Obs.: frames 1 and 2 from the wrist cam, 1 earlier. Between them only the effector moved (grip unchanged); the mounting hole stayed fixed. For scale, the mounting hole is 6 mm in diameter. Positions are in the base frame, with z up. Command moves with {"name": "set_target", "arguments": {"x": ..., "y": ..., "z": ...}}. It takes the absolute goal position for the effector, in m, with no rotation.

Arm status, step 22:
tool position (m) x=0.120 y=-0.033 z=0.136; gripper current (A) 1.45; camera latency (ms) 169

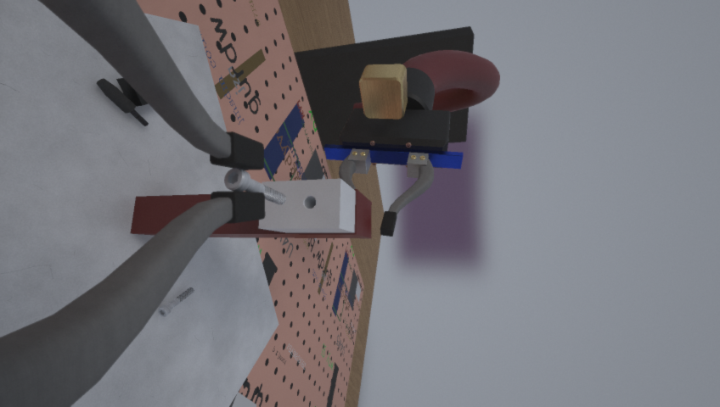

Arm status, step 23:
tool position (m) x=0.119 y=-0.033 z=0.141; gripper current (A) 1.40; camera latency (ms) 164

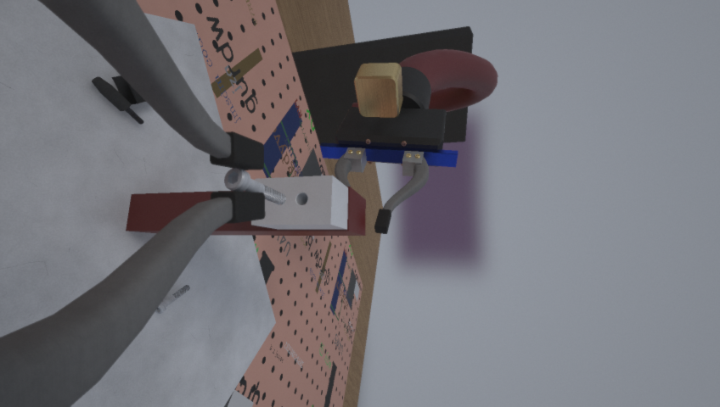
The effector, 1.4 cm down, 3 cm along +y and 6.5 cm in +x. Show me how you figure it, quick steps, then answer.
Now at x=0.119 y=-0.033 z=0.141
Move by x=0.065 y=0.030 z=-0.014
x: 0.119 + 0.065 = 0.184
y: -0.033 + 0.030 = -0.003
z: 0.141 - 0.014 = 0.127
=> {"name": "set_target", "arguments": {"x": 0.184, "y": -0.003, "z": 0.127}}
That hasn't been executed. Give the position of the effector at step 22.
x=0.120 y=-0.033 z=0.136
